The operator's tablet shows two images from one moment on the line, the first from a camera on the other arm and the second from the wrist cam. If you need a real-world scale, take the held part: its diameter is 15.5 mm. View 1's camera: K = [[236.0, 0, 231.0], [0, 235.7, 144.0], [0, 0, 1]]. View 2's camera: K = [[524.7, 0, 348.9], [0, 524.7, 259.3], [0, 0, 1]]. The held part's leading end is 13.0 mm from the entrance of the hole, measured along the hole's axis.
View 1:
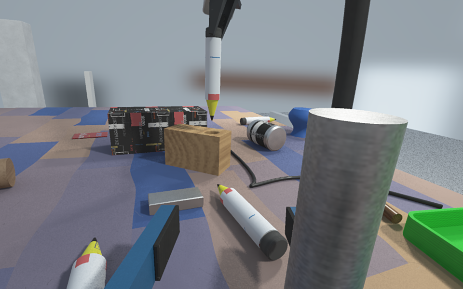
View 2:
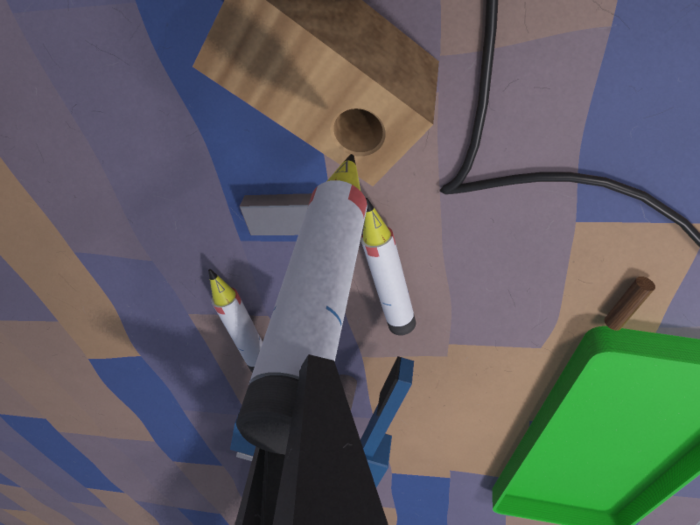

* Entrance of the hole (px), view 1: (211, 132)
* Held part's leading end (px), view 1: (211, 120)
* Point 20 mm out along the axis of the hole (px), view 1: (211, 113)
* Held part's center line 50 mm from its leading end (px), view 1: (212, 71)
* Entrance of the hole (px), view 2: (357, 132)
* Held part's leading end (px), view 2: (351, 156)
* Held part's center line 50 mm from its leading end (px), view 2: (319, 277)
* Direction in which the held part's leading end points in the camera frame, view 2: [0.16, -0.71, 0.69]
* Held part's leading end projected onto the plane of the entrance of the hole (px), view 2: (358, 132)
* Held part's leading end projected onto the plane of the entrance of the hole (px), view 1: (211, 132)
